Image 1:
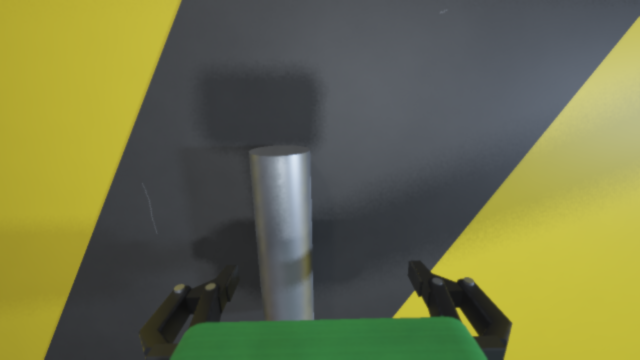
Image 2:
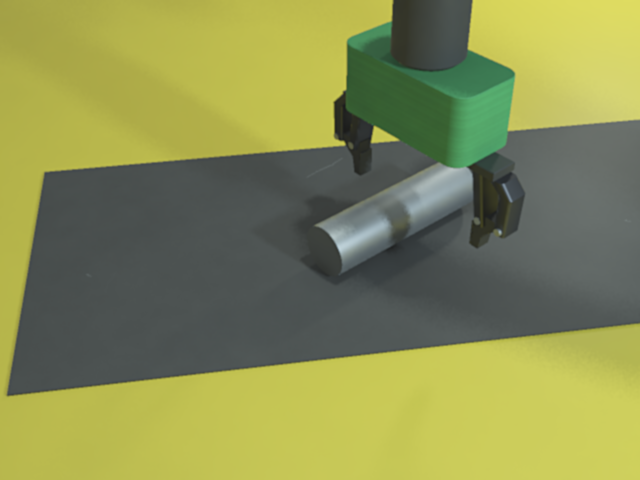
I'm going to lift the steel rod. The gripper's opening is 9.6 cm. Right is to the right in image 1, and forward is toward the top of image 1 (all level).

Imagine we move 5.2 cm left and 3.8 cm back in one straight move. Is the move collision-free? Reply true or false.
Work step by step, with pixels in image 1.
Path of the gripper's tip: [323, 270] to [237, 324]
Height above the table: 4.1 cm to 4.1 cm
Nothing is in the way.
Answer: true

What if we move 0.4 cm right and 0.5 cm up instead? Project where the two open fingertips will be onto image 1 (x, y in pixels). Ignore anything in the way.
[243, 277] and [417, 273]
